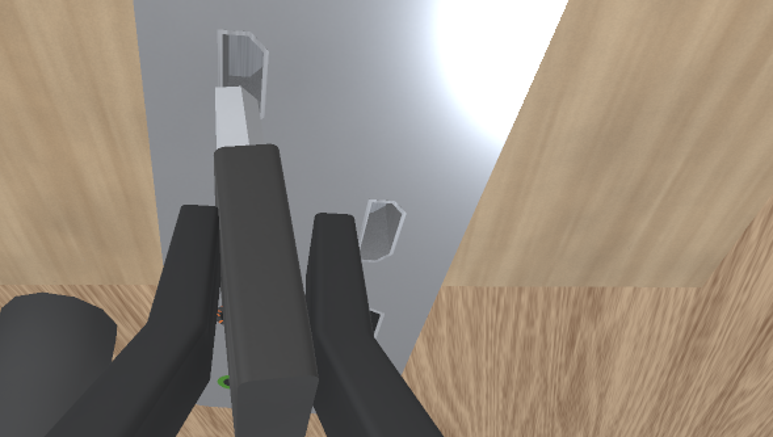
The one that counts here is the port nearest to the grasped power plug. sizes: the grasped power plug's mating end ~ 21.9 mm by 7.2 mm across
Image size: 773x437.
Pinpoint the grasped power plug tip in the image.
[236, 131]
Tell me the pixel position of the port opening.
[242, 83]
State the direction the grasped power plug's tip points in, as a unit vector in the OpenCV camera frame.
[-0.12, -0.80, 0.59]
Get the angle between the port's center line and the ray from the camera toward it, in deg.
40.1
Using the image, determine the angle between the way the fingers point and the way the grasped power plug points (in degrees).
9.9
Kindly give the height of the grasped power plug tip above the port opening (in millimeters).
14.0
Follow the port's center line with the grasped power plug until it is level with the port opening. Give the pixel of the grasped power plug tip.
[241, 80]
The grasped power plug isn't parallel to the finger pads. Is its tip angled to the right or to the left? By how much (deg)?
9.7° left
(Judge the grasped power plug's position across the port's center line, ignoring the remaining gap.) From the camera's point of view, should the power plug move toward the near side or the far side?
Toward the far side.
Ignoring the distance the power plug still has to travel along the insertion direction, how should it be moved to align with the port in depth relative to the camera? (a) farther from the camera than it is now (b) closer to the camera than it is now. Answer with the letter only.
a
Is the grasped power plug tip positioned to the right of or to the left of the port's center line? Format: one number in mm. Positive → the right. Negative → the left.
-0.2
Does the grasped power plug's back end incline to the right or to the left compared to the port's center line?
right
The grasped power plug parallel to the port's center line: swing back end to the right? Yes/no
no
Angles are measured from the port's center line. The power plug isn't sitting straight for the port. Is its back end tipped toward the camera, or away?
Away
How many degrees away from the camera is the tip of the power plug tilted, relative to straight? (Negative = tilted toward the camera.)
-1.6°
